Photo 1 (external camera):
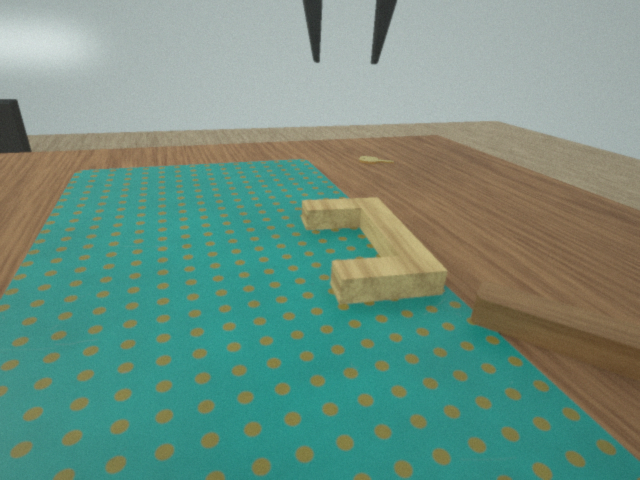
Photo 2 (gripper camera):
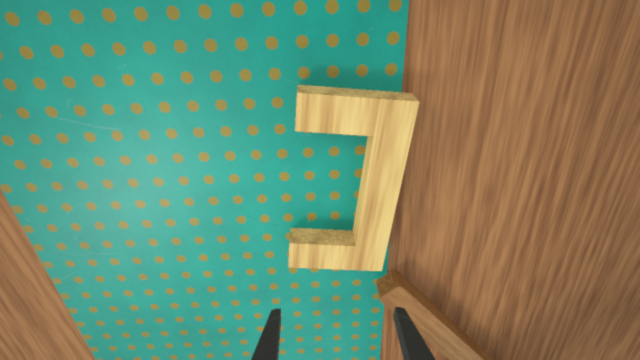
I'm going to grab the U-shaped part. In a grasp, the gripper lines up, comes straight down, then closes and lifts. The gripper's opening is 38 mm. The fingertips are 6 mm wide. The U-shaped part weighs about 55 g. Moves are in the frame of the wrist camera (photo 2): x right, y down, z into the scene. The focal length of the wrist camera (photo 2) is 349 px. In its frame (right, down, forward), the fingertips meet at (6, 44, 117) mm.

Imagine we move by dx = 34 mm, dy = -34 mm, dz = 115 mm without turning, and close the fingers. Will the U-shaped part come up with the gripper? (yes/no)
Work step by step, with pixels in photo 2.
Open fingertips: (352, 195) and (408, 195)
Their height above the table: 15 mm
Way in: clear.
The fingers overlap it by 3 mm from their tips.
Width at the pads: 22 mm
Once gripped, the pads press on it head-on.
Weight: about 55 g
Center of mass: (357, 188), 15 mm horizontally from the middle of where it's gripped
The pads can hold that.
Answer: yes

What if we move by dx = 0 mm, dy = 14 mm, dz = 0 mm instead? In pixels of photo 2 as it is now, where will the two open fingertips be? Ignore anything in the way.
(281, 354) and (394, 352)

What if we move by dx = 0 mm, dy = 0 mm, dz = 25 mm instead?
(288, 289) and (380, 288)

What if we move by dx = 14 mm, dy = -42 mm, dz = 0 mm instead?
(323, 187) and (435, 187)

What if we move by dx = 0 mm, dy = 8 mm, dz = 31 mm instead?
(289, 304) and (378, 302)

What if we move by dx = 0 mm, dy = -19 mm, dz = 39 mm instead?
(291, 237) and (376, 236)

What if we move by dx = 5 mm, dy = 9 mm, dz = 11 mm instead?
(297, 327) and (400, 325)
